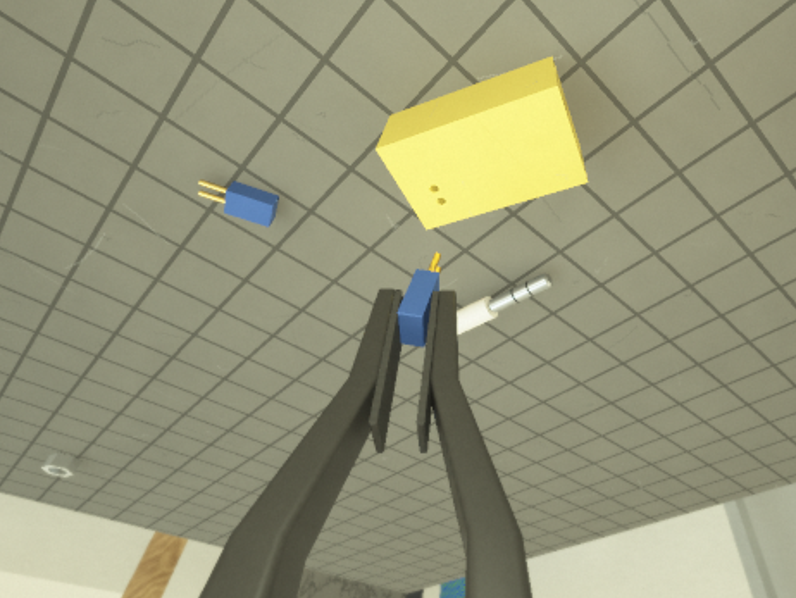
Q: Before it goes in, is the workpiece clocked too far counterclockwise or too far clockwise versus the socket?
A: clockwise
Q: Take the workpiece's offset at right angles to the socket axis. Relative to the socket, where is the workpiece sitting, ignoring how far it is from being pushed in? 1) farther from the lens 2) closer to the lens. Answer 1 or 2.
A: 1
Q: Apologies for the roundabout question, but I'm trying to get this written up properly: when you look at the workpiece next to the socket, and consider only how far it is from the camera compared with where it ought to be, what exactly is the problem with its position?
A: It's too far from the camera
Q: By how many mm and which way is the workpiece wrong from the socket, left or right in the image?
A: 4 mm right
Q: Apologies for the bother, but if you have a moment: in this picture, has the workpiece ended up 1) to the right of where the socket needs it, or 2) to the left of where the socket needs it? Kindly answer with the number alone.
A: 1
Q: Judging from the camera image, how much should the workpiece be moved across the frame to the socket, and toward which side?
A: 4 mm toward the left
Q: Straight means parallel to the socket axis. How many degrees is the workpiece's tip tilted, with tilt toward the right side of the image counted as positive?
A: 7.9°
